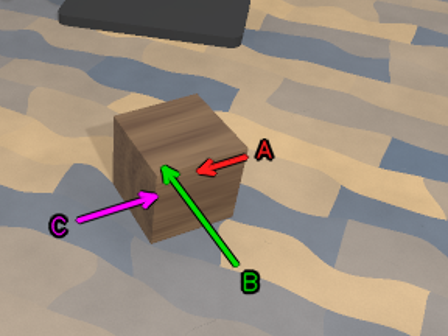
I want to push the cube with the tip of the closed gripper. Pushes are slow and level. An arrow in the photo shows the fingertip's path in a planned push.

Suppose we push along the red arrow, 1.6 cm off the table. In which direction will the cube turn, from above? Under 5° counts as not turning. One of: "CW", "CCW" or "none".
none
